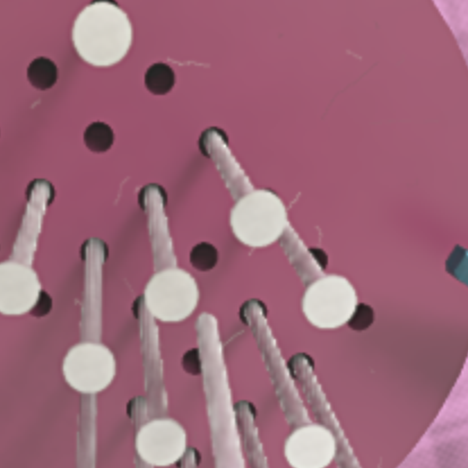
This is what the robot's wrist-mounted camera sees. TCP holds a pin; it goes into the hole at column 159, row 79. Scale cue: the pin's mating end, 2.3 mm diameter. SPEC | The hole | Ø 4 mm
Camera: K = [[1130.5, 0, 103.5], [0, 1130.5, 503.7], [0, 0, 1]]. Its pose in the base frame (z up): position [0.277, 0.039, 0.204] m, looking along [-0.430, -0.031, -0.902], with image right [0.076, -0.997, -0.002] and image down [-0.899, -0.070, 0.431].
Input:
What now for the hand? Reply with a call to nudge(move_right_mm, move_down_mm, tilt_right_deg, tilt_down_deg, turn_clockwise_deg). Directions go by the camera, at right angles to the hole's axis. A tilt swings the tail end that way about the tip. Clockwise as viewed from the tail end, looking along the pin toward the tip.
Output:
nudge(-4.2, -22.2, 1, -2, 0)
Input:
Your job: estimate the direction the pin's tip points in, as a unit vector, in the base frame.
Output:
[0.04, -0.02, -1.00]
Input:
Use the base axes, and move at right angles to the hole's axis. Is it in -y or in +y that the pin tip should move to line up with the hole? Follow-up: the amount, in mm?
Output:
5.9 mm +y
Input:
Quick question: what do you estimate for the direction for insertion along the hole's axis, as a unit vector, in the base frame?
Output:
[0.00, 0.00, -1.00]
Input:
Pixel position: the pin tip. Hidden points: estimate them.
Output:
(204, 314)
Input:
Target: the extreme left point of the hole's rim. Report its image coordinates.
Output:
(144, 79)
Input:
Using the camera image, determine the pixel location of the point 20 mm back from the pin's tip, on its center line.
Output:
(215, 379)
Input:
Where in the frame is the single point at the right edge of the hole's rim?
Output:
(175, 79)
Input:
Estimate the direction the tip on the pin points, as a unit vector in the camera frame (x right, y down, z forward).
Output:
[0.02, -0.47, 0.88]
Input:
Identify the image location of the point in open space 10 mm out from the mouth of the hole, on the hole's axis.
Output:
(163, 86)
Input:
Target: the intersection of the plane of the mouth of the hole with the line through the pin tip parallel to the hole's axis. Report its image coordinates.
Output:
(186, 251)
